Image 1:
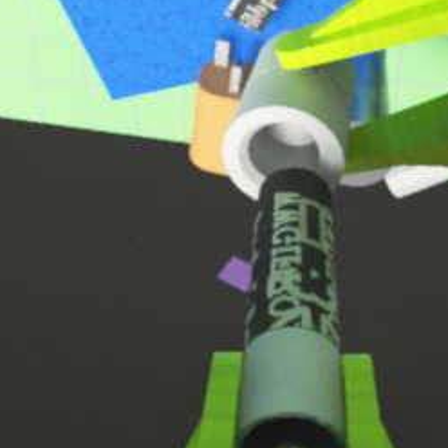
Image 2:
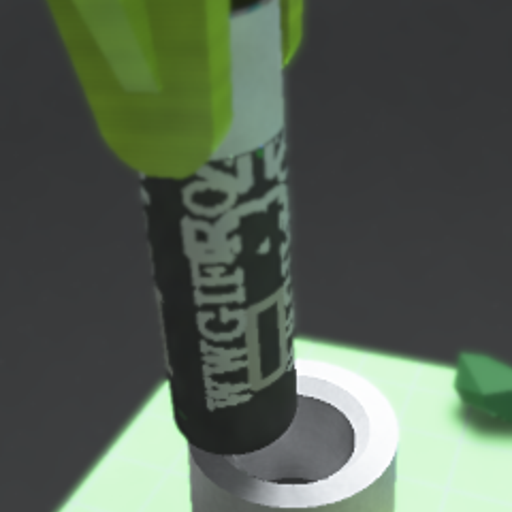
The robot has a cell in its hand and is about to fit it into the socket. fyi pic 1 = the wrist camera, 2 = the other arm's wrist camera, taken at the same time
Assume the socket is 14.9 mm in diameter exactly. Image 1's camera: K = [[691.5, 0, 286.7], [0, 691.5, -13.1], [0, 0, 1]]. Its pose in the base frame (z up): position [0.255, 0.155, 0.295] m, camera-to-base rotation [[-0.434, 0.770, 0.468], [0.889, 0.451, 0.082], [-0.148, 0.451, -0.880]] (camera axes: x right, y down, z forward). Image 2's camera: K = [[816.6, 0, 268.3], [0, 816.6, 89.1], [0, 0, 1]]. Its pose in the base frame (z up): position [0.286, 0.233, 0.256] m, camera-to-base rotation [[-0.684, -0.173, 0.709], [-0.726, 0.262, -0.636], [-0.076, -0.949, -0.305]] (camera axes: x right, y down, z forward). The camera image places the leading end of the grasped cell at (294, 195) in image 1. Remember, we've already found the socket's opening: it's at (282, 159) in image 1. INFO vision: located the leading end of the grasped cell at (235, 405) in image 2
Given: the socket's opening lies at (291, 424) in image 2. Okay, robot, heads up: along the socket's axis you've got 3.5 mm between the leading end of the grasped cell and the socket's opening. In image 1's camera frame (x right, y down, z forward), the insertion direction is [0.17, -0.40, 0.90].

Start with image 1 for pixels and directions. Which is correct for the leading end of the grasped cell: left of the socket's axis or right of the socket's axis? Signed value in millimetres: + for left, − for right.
-4.1

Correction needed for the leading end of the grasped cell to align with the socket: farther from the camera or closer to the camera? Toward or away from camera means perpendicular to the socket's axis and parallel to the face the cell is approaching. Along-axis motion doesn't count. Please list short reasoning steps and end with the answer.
Image 1: tip at (294, 195), socket at (282, 159)
Image 2: tip at (235, 405), socket at (291, 424)
Let g be the gap along the axis, d the offset away from image 1's camera, and s the offset to the right in image 1
s ≈ 4.1 mm
In image 1 it looks 6.1 mm out along the axis: 0.63 g + 0.78 d - 0.02 s = 6.1
In image 2 it looks -6.5 mm across the axis (right is positive): -0.86 d - 0.51 s = -6.5
Solving: g = 3.5 mm, d = 5.1 mm
Final answer: Closer

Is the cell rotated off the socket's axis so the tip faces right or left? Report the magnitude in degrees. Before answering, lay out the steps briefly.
Tip at (294, 195)
30 mm back along its center line: (292, 323)
If it were straight, that would be at (264, 323)
The difference has a component of 27.1 px right
At about 6.41 px/mm, that's 27.1 / 6.41 = 4.2 mm
Its rear end leans asin(4.2 / 30) = 8° that way, so its tip points left
Final answer: Left, 8°

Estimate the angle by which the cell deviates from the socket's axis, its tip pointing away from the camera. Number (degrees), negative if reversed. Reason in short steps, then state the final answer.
Tip at (294, 195)
30 mm back along its center line: (292, 323)
If it were straight, that would be at (264, 323)
The difference has a component of 6.3 px closer to the camera
At about 4.47 px/mm, that's 6.3 / 4.47 = 1.4 mm
Its rear end leans asin(1.4 / 30) = 3° that way, so its tip points farther from the camera
Final answer: 3
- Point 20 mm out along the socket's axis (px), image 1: (262, 231)
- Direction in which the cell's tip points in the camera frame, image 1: [0.02, -0.39, 0.92]
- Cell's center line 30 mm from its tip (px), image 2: (214, 183)
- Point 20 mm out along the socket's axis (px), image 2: (290, 273)
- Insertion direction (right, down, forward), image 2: [0.02, 0.95, 0.31]
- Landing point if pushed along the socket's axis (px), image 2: (236, 430)
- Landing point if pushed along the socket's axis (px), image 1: (297, 184)
